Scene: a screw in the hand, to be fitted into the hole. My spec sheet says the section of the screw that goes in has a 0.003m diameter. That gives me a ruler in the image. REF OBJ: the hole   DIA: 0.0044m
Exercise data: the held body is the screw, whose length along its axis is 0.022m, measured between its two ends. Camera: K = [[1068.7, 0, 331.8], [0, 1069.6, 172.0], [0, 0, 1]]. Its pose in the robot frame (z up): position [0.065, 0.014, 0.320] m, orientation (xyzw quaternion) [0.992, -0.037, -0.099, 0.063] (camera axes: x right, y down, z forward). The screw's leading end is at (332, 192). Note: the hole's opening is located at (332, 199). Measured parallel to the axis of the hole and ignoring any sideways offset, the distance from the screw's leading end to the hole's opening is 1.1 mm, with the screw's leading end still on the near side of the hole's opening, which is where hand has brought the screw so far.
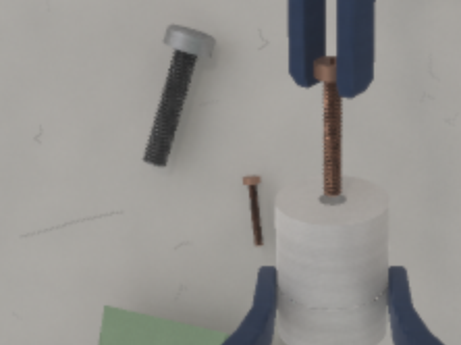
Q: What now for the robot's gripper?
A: It's lined up and straight, so push it straight in.
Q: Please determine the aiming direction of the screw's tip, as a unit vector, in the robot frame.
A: [-0.14, -0.95, -0.28]
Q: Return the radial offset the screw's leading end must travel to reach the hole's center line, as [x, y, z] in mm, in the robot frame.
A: [0.0, 0.0, 0.0]
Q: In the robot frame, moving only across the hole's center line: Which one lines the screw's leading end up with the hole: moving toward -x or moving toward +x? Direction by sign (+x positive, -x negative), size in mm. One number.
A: 0.0
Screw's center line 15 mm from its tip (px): (332, 103)
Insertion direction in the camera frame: [0.00, 0.91, 0.42]
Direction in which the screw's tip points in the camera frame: [0.00, 0.91, 0.42]
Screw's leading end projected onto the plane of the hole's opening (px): (332, 199)
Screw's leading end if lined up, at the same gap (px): (332, 192)
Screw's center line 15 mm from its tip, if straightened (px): (332, 103)
